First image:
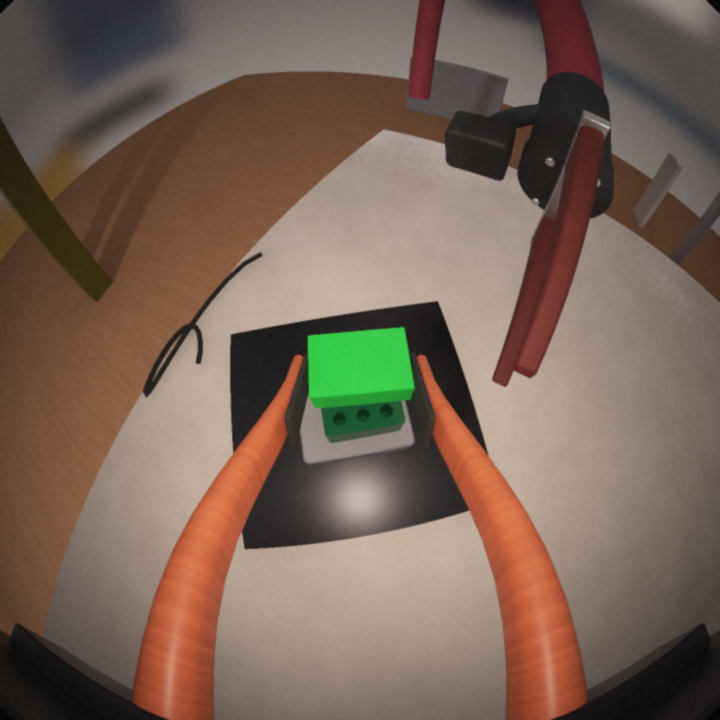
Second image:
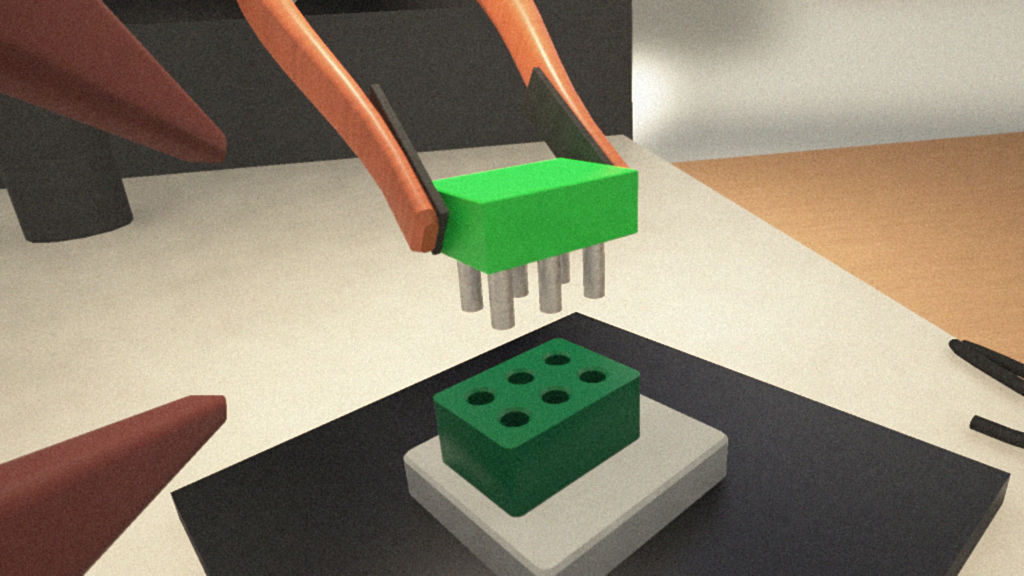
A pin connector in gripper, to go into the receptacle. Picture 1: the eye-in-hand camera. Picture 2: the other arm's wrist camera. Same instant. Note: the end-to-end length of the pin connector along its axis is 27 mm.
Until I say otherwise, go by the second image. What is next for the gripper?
Twist the pin connector 5 degrees anticlockwise, as seen from its rear end. Then push it straight in.
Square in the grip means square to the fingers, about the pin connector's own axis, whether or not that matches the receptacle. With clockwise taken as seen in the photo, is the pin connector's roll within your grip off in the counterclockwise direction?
Yes
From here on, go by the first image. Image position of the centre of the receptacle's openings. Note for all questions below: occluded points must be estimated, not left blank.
x=360, y=403
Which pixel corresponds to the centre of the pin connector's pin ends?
x=360, y=387
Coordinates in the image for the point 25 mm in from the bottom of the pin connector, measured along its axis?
x=359, y=363
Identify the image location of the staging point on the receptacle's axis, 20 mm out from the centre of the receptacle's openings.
x=361, y=389
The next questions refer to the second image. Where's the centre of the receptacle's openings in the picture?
x=537, y=385
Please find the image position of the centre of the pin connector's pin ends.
x=534, y=301
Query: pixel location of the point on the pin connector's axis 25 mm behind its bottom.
x=528, y=187
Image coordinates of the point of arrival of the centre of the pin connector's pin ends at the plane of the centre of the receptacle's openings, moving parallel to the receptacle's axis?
x=540, y=385
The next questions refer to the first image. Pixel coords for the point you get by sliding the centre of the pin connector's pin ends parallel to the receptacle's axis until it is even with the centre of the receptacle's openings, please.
x=360, y=401
